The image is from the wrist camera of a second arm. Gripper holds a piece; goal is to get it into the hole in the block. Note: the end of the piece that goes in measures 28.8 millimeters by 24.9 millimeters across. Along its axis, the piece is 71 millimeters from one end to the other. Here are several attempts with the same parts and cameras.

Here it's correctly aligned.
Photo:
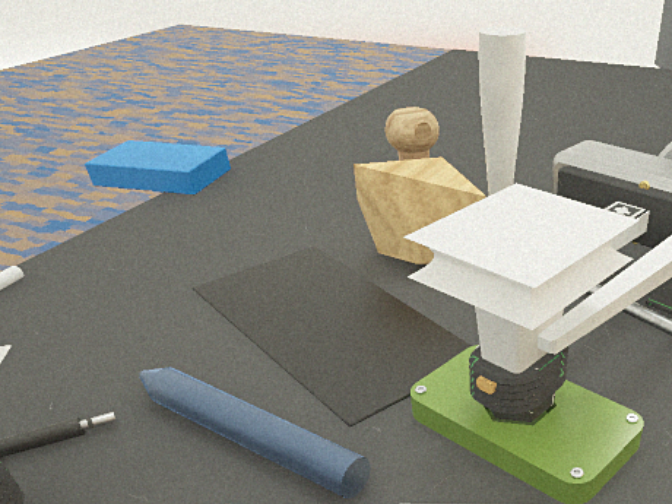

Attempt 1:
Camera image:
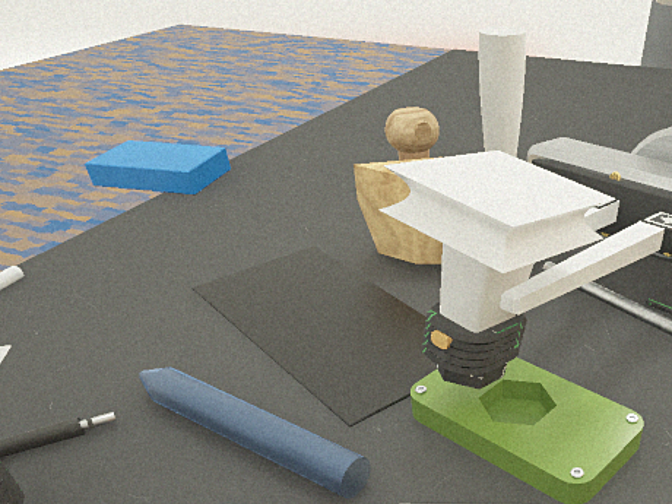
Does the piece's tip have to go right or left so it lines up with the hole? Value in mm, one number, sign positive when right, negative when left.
19.6

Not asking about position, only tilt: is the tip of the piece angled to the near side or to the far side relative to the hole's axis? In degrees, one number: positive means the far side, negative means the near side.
-4

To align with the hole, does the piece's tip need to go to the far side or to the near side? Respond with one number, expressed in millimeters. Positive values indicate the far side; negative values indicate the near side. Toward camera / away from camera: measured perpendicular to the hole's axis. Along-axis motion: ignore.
-3.6

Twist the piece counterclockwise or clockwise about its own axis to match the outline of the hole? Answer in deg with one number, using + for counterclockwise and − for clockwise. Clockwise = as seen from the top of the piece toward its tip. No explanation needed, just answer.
0
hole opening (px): x=517, y=401
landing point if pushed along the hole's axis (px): x=467, y=395
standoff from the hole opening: 12.8 mm

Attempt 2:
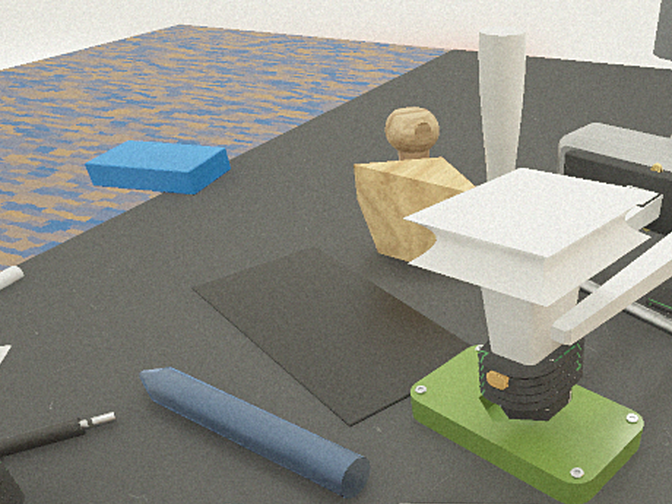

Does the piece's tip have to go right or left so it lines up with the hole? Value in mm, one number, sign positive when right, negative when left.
-5.3

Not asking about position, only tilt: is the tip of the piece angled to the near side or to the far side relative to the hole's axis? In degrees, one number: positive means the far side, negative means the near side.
-3

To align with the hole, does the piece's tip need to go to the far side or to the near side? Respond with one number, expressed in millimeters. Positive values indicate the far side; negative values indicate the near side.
14.2

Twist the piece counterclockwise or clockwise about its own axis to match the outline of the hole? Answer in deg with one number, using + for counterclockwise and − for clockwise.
-1
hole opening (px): x=517, y=401
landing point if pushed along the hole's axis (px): x=530, y=425
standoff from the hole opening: 12.0 mm

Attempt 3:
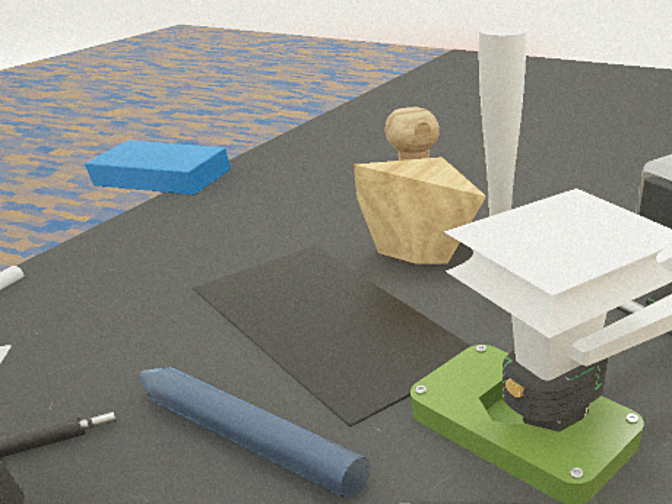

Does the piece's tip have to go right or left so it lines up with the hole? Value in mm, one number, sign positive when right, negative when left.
-13.3

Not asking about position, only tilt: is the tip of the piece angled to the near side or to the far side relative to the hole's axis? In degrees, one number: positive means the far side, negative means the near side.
0

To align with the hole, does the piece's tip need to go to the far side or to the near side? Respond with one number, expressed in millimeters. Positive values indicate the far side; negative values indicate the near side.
4.0

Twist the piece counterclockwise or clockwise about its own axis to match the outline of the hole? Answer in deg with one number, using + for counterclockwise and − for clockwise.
13
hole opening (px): x=517, y=401
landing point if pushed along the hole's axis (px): x=551, y=409
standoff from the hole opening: 0.5 mm

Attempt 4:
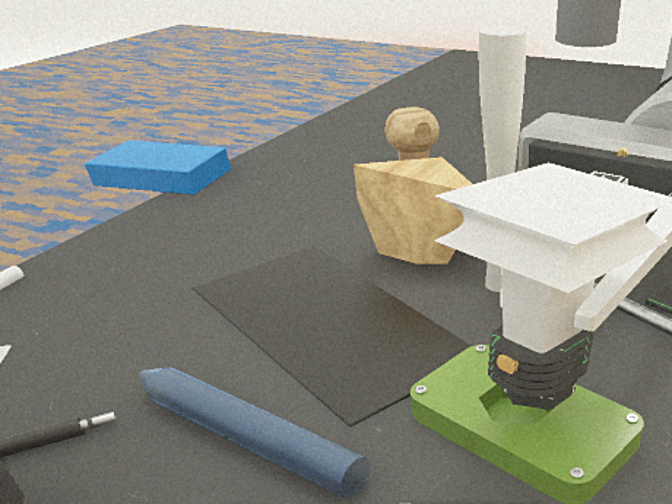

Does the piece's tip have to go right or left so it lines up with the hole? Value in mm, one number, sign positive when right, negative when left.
-6.8

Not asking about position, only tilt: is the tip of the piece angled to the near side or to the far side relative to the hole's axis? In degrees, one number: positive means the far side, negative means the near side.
-5

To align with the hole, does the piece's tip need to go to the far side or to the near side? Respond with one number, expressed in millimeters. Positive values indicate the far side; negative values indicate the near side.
6.3

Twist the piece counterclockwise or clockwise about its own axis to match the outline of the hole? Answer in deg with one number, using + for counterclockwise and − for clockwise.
1
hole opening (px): x=517, y=401
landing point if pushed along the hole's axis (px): x=534, y=412
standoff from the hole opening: 11.1 mm

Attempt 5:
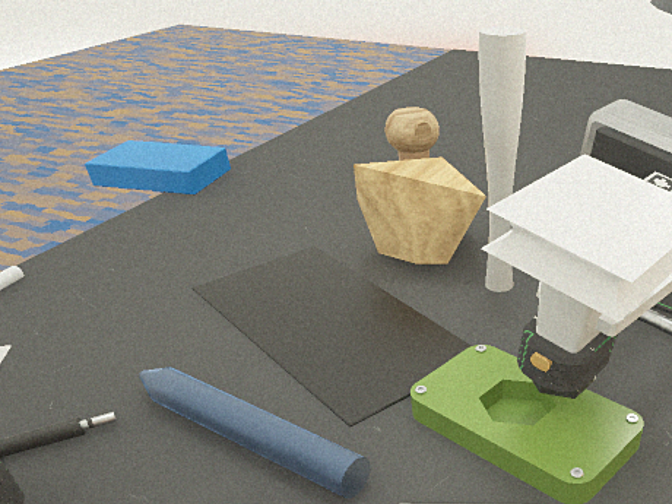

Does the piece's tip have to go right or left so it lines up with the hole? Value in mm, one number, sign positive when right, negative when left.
-15.5

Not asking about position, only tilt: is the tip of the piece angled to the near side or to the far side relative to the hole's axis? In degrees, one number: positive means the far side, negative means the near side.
5

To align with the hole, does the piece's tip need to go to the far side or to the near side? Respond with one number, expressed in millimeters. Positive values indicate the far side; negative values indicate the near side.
-9.3

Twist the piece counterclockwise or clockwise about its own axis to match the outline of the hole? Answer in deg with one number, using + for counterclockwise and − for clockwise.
-3
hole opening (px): x=517, y=401
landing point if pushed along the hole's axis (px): x=557, y=389
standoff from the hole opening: 6.9 mm

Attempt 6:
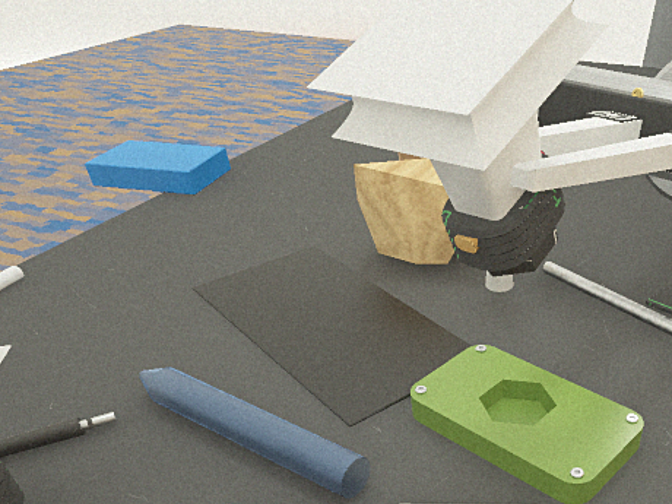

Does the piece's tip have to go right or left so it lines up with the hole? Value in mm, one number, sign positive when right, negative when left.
2.6

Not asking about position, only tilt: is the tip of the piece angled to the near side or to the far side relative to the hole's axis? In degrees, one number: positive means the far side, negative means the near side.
17

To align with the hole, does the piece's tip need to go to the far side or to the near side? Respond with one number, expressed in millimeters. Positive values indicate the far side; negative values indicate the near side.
-1.8

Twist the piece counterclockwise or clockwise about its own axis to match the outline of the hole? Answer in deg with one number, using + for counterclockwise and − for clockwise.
-3
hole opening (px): x=517, y=401
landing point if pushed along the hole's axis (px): x=511, y=398
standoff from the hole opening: 63.1 mm

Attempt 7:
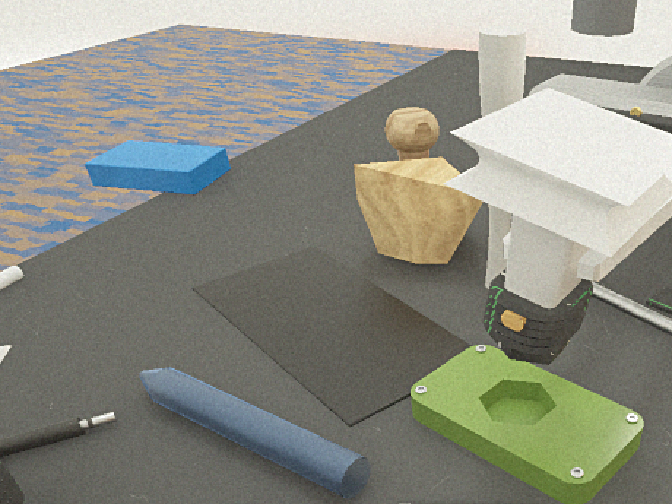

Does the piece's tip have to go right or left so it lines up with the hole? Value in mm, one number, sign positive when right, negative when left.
-3.0

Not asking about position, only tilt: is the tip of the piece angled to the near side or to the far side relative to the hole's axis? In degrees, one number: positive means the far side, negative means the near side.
3

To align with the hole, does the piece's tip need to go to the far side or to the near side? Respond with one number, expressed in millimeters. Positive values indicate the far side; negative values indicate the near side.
5.7

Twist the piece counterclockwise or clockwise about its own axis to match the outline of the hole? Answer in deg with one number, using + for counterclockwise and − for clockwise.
-9
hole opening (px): x=517, y=401
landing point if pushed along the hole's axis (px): x=524, y=411
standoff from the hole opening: 31.9 mm
